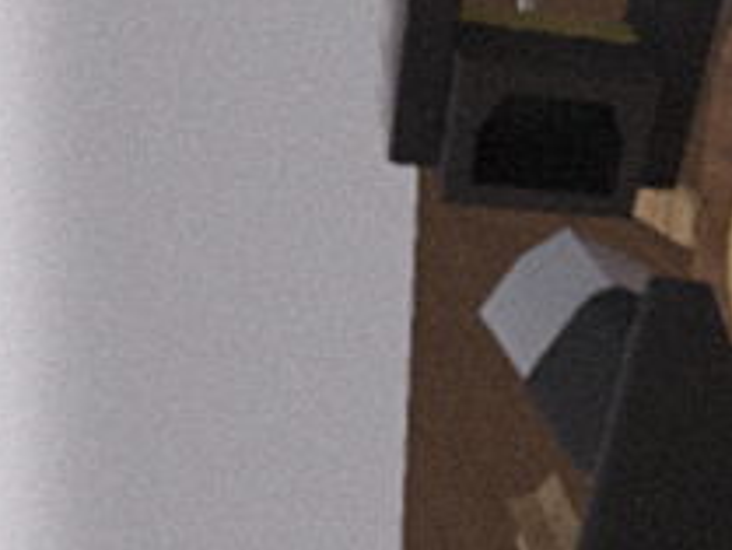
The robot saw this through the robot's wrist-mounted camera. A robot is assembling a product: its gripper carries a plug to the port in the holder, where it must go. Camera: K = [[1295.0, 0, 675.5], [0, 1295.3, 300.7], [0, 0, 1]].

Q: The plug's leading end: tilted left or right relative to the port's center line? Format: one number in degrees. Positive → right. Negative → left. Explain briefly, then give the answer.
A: Leading end at (572, 290)
10 mm back along its center line: (609, 337)
If it were straight, that would be at (586, 333)
The difference has a component of 20.4 px right
At about 8.3 px/mm, that's 20.4 / 8.3 = 2.5 mm
Its tail end leans asin(2.5 / 10) = 14° that way, so its leading end points left
So: -14
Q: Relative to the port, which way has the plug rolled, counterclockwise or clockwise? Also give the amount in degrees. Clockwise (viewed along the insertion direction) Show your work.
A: Across its leading end, its midline runs from (539, 334) to (606, 246)
Matched to the port, that would run from (561, 336) to (584, 243)
So it's rolled about 28° clockwise
So: 28° clockwise
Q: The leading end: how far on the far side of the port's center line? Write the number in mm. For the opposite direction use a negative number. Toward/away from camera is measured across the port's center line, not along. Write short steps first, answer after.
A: Leading end at (572, 290), port at (551, 145)
Gap along the axis ≈ 29.2 mm
Pushed straight in, it lands at (540, 187)
Its miss has a component of 36.5 px away from the camera
Scale that way ≈ 6.25 px/mm
Offset = 36.5 / 6.25 = 5.8 mm
So: 5.8
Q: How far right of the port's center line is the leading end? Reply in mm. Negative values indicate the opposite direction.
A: -3.4
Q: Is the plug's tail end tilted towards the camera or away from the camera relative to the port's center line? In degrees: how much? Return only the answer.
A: 12° away
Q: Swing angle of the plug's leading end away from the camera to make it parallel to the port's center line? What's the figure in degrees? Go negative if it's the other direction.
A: 12
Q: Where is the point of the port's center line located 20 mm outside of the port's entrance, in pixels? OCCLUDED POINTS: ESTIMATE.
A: (573, 210)
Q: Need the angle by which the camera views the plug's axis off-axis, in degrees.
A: 46
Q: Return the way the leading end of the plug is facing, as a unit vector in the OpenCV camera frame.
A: [-0.49, -0.58, 0.65]
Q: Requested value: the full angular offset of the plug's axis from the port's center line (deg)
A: 18
